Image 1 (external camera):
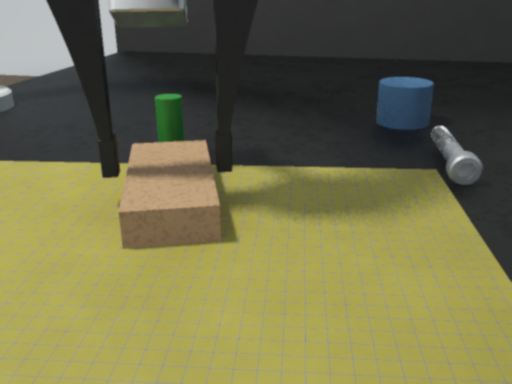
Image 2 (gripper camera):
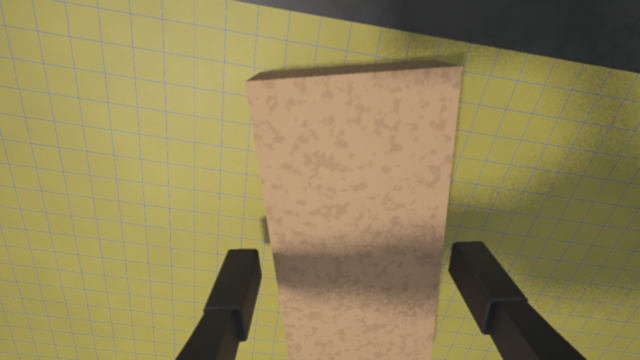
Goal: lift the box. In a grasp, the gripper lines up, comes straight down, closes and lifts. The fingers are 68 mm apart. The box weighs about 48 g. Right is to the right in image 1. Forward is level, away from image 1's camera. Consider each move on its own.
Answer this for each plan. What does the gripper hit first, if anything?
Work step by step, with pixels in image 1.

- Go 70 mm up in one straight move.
Path of the gripper's tip: [168, 171] to [161, 72]
Height above the table: 22 mm to 92 mm
Nothing is in the way.
Answer: Nothing

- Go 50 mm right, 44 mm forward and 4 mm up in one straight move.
Path of the gripper's tip: [168, 171] to [240, 147]
Height above the table: 22 mm to 26 mm
After 7 mm, a finger hits the box at [128, 166].
Answer: The box

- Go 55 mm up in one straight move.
Path of the gripper's tip: [168, 171] to [162, 94]
Height above the table: 22 mm to 77 mm
Nothing is in the way.
Answer: Nothing

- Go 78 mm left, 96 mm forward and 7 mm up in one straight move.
Path of the gripper's tip: [168, 171] to [94, 126]
Height above the table: 22 mm to 29 mm
After 7 mm, a finger hits the box at [211, 166].
Answer: The box

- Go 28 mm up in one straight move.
Path of the gripper's tip: [168, 171] to [165, 134]
Height above the table: 22 mm to 50 mm
Nothing is in the way.
Answer: Nothing
